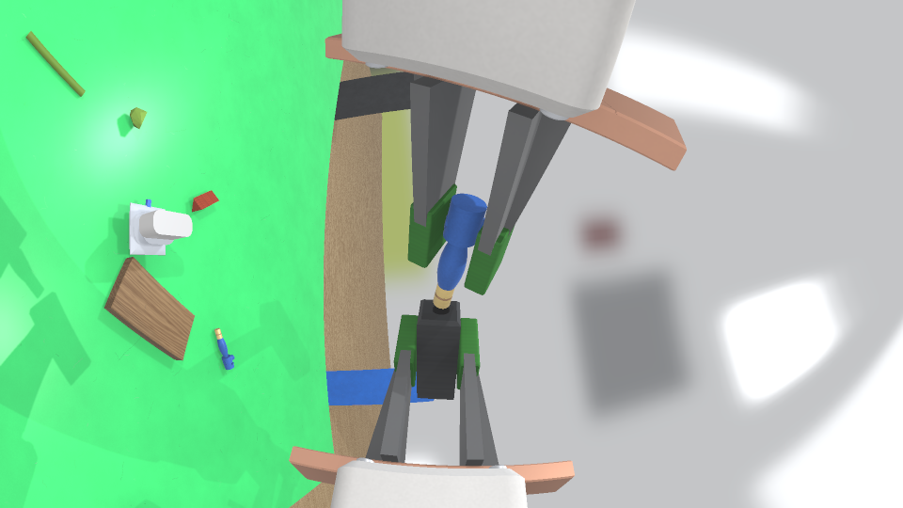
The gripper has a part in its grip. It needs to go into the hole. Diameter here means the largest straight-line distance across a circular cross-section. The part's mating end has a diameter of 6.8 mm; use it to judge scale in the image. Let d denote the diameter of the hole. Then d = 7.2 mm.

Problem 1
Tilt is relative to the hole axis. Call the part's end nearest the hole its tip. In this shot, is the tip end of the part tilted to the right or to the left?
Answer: It's tilted to the left.

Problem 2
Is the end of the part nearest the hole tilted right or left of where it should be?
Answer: left

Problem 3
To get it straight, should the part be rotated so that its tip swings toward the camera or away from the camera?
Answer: Toward the camera

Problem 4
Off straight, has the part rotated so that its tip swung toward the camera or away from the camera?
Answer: Away from the camera

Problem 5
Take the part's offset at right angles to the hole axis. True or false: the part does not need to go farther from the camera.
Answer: True

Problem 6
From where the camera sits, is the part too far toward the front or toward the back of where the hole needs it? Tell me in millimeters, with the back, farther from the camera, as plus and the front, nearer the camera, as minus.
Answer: +1.2 mm
